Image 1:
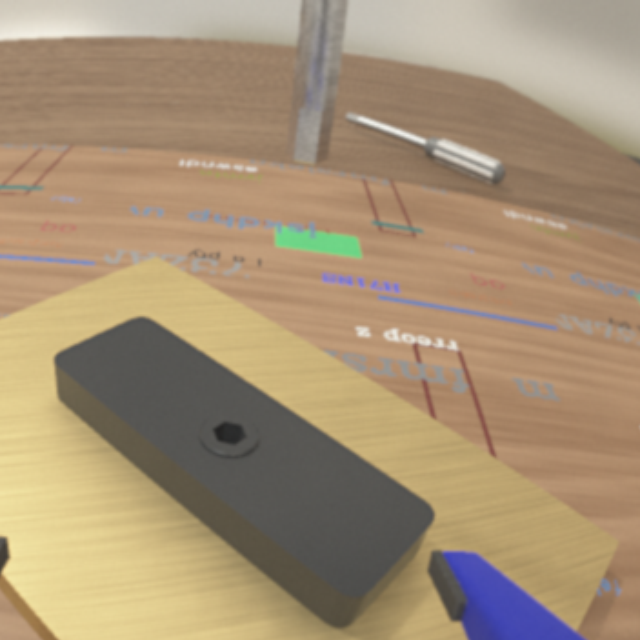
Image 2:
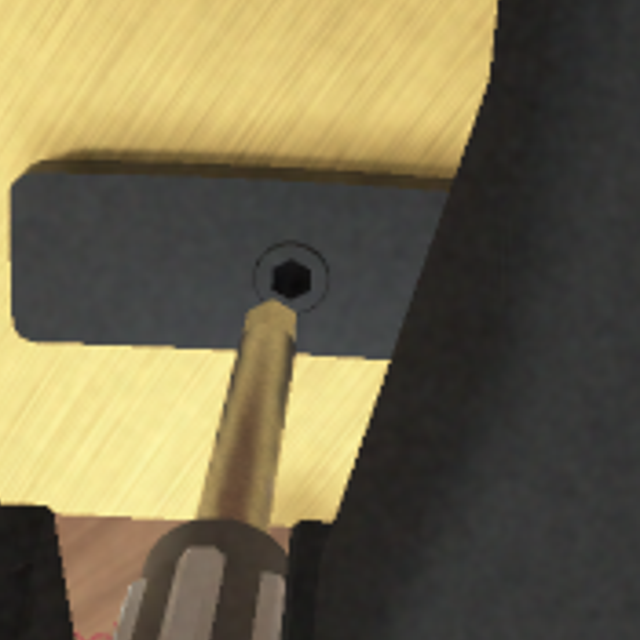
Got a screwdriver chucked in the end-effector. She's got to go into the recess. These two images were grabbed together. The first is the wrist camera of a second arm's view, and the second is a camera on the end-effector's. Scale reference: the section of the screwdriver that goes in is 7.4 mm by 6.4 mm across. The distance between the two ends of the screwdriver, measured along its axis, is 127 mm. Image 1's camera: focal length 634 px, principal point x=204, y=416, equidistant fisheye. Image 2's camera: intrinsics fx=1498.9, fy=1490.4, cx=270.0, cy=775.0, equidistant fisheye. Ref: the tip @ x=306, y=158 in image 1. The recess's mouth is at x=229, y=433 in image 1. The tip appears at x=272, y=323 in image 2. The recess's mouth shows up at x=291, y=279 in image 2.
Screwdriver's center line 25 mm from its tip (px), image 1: x=322, y=20
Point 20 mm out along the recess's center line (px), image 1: x=239, y=359
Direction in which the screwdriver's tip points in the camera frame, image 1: [-0.04, 0.73, 0.69]
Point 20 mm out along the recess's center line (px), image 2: x=283, y=314
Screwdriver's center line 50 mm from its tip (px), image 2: x=239, y=487
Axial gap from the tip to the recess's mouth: 59.5 mm
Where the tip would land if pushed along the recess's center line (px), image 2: x=297, y=218
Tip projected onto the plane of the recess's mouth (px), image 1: x=265, y=412
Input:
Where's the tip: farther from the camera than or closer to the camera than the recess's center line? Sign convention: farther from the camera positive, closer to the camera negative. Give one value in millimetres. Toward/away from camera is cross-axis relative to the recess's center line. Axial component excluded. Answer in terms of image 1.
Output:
+8.7
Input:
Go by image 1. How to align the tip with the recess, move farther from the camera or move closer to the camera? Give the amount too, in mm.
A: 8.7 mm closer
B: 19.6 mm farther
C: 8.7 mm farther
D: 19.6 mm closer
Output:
A
